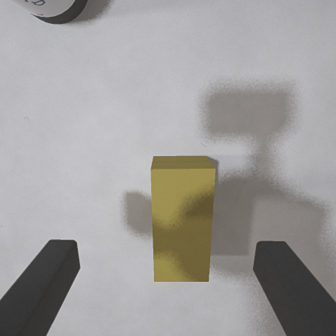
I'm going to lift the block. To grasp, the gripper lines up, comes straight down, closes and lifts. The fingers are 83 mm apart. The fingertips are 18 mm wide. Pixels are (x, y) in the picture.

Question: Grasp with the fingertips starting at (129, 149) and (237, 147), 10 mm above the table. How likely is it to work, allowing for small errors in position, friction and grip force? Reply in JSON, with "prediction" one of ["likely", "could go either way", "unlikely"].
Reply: {"prediction": "could go either way"}
